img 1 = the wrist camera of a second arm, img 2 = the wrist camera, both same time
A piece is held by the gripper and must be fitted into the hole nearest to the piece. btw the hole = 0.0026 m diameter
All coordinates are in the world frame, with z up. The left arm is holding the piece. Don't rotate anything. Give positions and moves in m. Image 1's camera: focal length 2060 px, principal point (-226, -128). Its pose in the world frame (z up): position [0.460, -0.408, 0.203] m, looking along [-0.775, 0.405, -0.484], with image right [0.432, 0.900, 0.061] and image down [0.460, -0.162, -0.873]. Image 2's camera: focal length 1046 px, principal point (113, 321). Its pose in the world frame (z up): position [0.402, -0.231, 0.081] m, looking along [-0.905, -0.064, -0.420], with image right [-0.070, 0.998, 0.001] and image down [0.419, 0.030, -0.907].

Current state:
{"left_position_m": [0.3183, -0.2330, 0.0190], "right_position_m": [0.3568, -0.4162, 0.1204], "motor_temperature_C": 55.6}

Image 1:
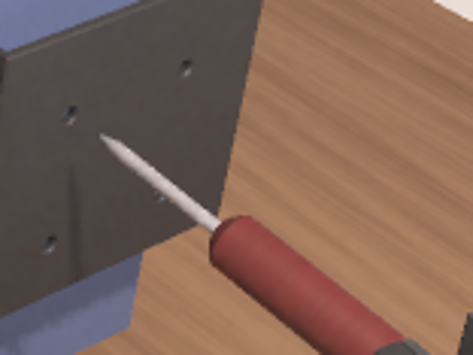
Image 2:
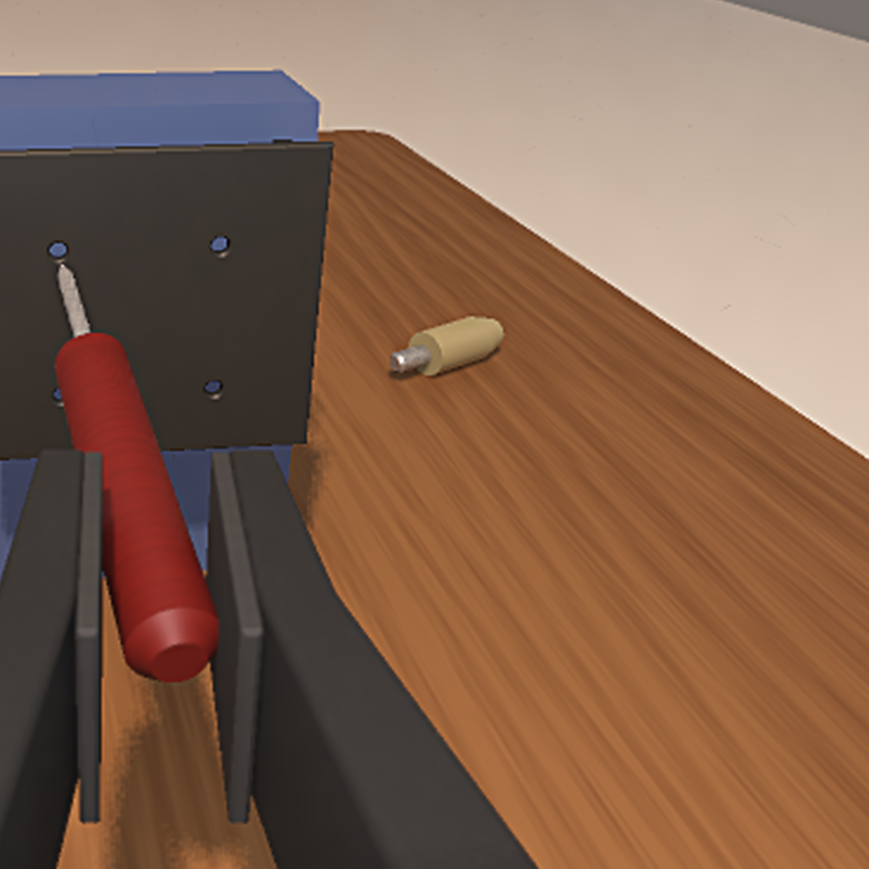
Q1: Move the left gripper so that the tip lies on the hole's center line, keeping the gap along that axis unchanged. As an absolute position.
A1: [0.3183, -0.2332, 0.0186]
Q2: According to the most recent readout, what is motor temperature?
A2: 55.6 C
